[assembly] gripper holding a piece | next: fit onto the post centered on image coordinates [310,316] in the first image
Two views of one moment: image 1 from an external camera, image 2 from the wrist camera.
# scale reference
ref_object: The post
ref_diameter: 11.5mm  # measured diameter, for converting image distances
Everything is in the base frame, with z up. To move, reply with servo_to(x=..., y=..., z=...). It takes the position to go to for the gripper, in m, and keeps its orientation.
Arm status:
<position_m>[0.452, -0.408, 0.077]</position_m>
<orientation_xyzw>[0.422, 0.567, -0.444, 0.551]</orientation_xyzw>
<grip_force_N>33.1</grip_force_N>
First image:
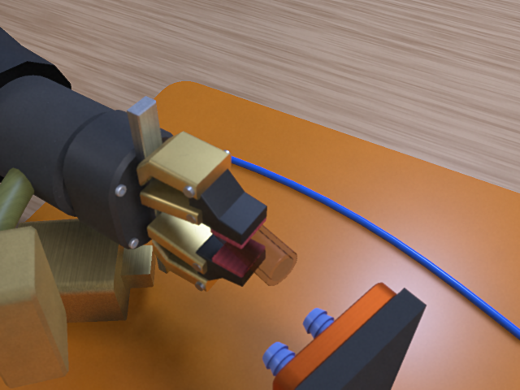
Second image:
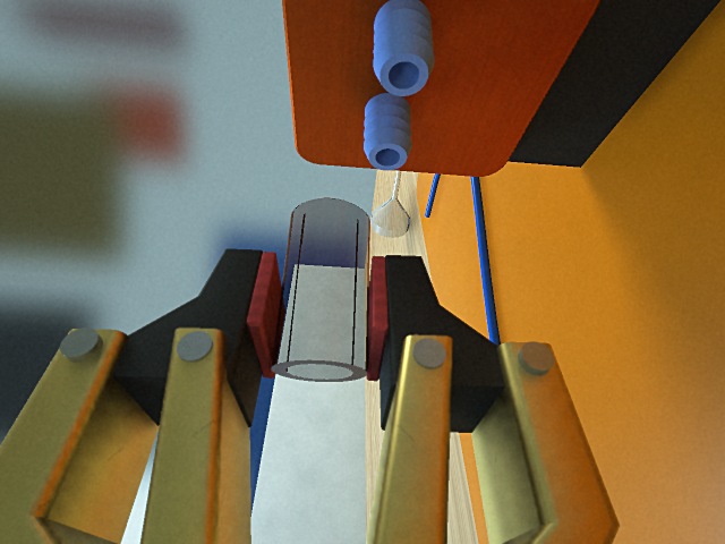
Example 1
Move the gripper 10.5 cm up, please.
servo_to(x=0.452, y=-0.408, z=0.182)
